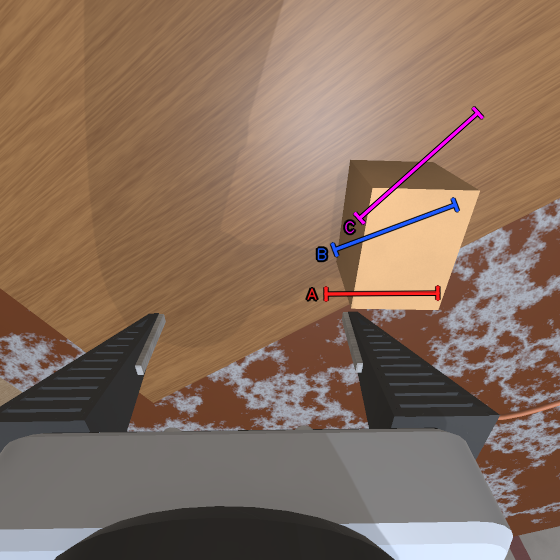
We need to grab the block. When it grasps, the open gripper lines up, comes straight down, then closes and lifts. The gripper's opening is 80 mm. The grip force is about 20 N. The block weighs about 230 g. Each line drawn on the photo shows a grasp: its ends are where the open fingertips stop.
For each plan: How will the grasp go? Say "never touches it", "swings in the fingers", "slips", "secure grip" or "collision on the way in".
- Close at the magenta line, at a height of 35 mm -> collision on the way in
